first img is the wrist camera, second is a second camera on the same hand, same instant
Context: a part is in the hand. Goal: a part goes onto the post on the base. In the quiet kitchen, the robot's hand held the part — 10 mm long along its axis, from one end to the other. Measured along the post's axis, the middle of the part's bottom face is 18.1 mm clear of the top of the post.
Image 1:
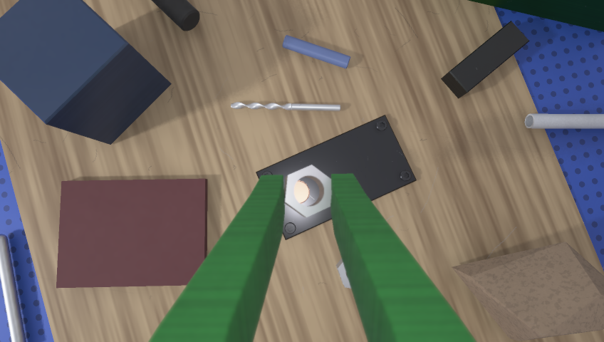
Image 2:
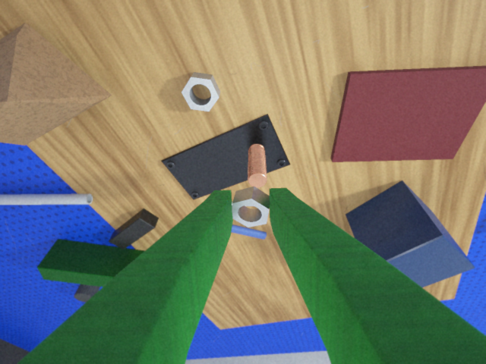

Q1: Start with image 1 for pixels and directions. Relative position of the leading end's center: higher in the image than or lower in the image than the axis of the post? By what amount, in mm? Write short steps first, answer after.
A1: Leading end at [305, 191], post at [298, 192]
Gap along the axis ≈ 18.1 mm
Pushed straight on, it lands at [304, 193]
Its miss has a component of 0.8 px down in the image
Scale that way ≈ 2.0 px/mm
Offset = 0.8 / 2.0 = 0.4 mm
=> lower, 0.4 mm
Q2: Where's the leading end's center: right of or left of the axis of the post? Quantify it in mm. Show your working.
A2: Leading end at [305, 191], post at [298, 192]
Gap along the axis ≈ 18.1 mm
Pushed straight on, it lands at [304, 193]
Its miss has a component of 6.6 px right
Scale that way ≈ 2.0 px/mm
Offset = 6.6 / 2.0 = 3.3 mm
=> right, 3.3 mm
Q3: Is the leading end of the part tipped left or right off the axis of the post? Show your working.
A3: Leading end at [305, 191]
10 mm back along its center line: [309, 190]
If it were straight, that would be at [305, 190]
The difference has a component of 3.2 px right
At about 2.39 px/mm, that's 3.2 / 2.39 = 1.3 mm
Its rear end leans asin(1.3 / 10) = 7° that way, so its leading end points left
=> left
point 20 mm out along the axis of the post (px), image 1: [298, 190]
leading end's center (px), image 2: [252, 200]
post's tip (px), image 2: [257, 180]
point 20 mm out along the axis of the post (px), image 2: [258, 203]
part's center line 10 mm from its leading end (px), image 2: [249, 213]
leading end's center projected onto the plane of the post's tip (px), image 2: [252, 180]
